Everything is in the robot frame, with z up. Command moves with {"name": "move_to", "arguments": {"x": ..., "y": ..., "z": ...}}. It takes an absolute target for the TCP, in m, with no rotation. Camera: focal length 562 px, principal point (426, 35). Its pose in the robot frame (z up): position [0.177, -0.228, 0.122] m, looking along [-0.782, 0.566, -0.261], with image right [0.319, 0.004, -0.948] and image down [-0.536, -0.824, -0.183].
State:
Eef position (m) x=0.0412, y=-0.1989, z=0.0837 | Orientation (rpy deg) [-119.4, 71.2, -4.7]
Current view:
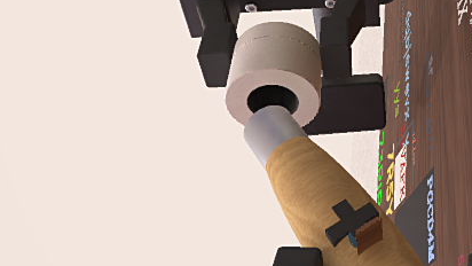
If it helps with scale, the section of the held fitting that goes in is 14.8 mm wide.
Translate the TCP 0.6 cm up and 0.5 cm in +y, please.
{"name": "move_to", "arguments": {"x": 0.0412, "y": -0.1939, "z": 0.0897}}
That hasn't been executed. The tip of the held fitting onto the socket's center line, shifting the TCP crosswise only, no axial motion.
{"name": "move_to", "arguments": {"x": 0.0358, "y": -0.2005, "z": 0.0821}}
